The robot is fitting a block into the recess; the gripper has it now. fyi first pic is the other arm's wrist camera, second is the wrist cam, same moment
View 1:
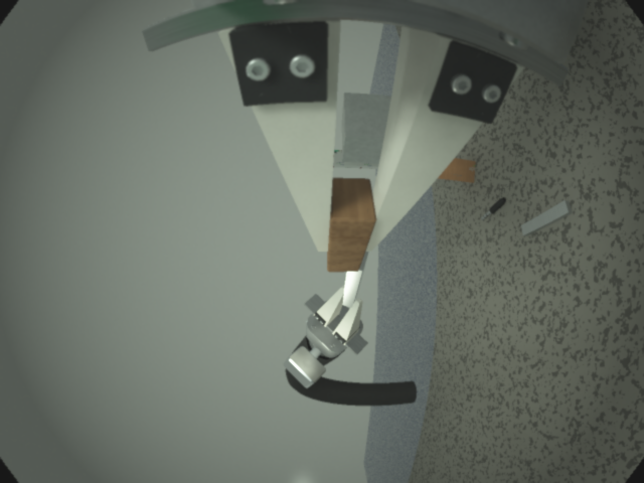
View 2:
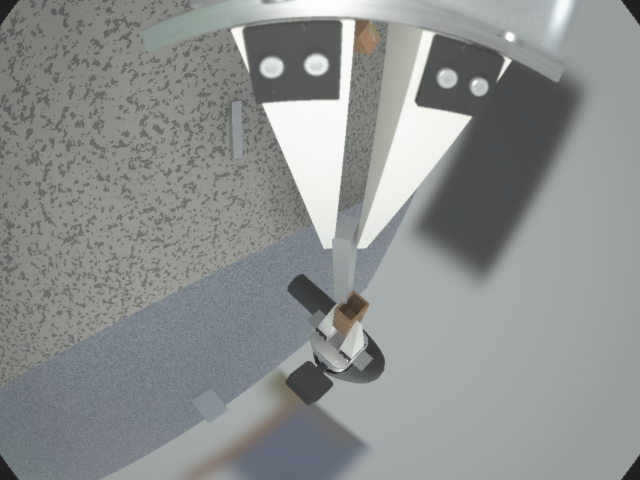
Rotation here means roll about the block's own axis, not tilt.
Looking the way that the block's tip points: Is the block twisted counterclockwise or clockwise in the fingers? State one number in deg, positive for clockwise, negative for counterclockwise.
24

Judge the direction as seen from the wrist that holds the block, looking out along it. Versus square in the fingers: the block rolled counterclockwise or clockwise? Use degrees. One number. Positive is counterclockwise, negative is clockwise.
-24

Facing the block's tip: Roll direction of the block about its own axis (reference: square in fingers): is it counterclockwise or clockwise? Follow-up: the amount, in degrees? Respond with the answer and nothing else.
counterclockwise, 24°

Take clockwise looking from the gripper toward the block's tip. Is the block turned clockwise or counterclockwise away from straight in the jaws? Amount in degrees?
clockwise, 24°
